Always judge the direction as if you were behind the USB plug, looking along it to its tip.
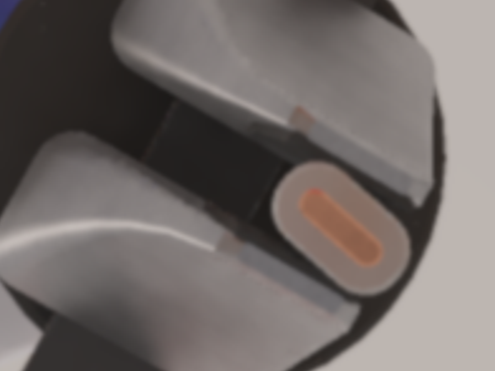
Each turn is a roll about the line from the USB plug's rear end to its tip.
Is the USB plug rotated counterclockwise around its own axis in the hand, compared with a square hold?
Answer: Yes
